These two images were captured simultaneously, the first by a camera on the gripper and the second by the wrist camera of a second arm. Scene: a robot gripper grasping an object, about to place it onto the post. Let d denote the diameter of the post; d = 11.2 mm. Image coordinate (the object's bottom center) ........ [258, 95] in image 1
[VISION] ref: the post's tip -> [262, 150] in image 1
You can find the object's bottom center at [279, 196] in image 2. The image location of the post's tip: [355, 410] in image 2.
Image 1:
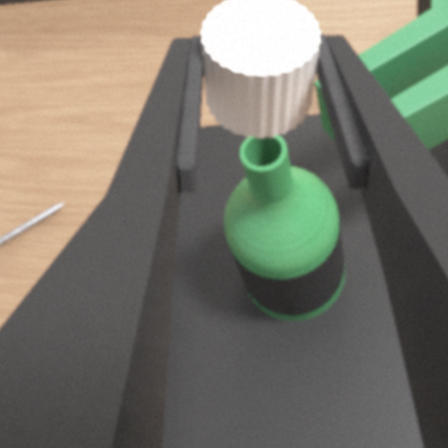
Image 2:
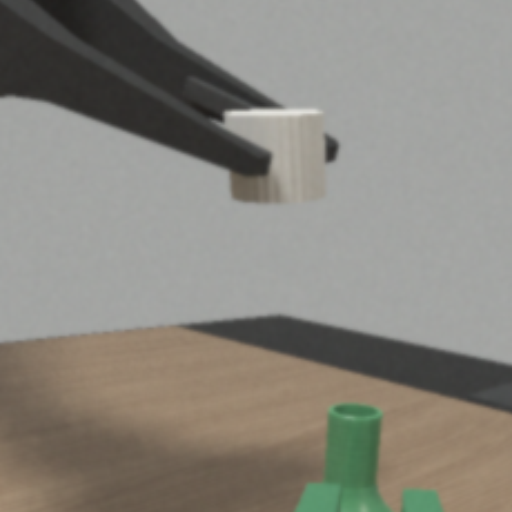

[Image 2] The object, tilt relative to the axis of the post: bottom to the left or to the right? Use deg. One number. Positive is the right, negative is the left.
5.2
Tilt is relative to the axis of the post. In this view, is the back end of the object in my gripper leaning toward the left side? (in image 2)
Yes
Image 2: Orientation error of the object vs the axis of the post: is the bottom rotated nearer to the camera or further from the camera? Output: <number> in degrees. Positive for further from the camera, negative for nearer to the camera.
8.5
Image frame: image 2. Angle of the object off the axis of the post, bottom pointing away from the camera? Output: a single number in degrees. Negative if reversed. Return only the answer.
8.5
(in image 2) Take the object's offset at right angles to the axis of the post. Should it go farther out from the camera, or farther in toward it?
Farther in toward the camera, 5.4 mm.
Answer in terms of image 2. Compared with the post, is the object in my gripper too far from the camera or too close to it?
It's too far from the camera.
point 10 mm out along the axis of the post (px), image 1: [256, 124]
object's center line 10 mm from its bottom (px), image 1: [259, 54]
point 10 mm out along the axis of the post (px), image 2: [359, 362]
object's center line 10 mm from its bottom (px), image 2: [275, 140]
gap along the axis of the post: 40.6 mm
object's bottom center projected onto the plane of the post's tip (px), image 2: [271, 398]
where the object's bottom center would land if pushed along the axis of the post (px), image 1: [287, 214]
